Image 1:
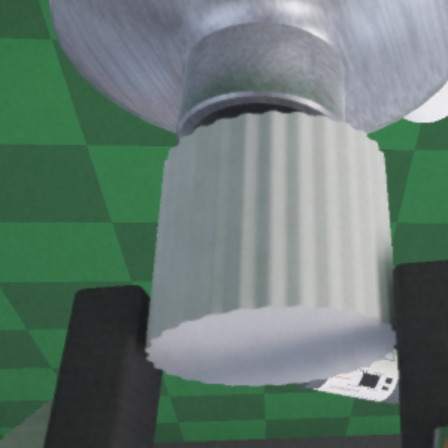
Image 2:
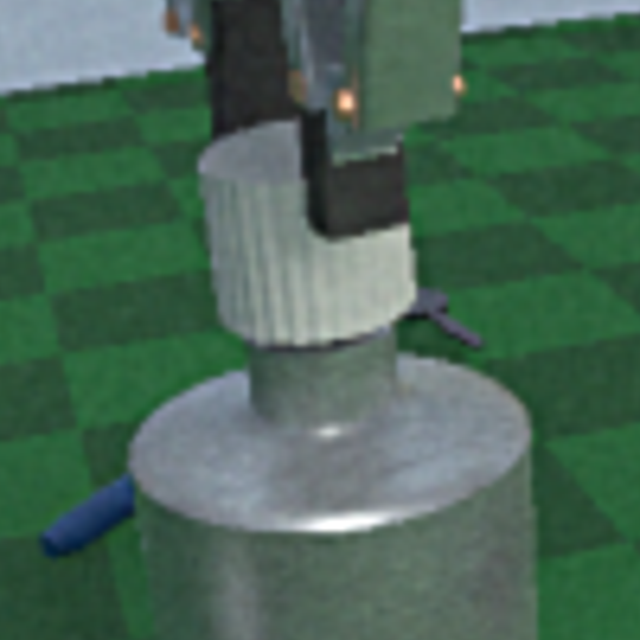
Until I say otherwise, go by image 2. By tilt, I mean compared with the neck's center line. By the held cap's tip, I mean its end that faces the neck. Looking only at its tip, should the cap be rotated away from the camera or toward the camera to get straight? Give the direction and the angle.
Toward the camera, 2°

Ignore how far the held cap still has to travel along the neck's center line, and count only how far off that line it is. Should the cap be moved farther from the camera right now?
Yes

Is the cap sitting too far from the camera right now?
No
